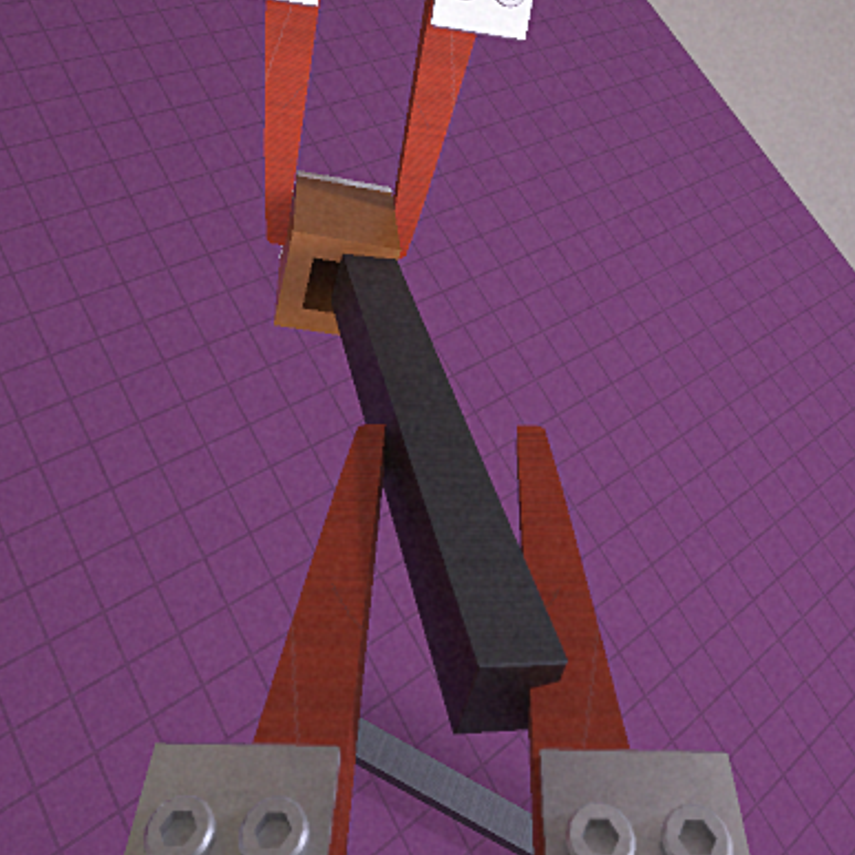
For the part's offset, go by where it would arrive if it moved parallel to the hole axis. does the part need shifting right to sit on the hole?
no
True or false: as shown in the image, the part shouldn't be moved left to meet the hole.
False
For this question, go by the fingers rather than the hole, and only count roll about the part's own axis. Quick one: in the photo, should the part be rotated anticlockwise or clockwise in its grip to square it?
It should be rotated anticlockwise in its grip.
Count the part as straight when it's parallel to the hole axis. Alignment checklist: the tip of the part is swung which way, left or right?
left
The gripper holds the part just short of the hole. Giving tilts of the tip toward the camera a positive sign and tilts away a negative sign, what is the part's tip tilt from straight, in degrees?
+2°
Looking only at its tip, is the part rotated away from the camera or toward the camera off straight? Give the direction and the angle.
Toward the camera, 2°
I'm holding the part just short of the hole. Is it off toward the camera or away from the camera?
It's off toward the camera.
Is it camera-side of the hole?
Yes.
